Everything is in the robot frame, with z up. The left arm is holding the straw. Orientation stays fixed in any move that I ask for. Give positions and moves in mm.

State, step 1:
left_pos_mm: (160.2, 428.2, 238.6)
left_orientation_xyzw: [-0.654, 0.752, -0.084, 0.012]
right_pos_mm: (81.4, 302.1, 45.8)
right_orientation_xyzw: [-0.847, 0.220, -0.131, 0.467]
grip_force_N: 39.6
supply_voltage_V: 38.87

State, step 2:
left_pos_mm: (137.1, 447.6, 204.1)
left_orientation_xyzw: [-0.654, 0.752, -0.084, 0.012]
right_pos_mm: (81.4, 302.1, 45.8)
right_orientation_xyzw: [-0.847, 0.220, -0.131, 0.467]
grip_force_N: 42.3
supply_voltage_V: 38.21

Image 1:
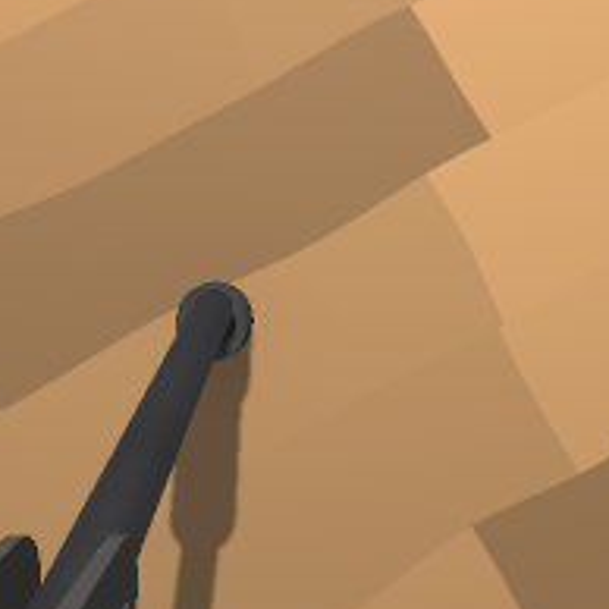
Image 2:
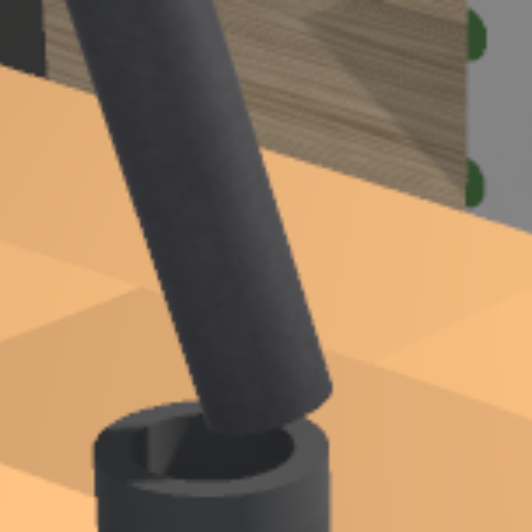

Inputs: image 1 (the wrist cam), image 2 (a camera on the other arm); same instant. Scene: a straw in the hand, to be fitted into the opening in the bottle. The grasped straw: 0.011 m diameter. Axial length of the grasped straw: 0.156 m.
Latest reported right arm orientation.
[-0.847, 0.220, -0.131, 0.467]
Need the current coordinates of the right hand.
(81.4, 302.1, 45.8)
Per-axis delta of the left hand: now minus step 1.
(-23.1, 19.4, -34.5)
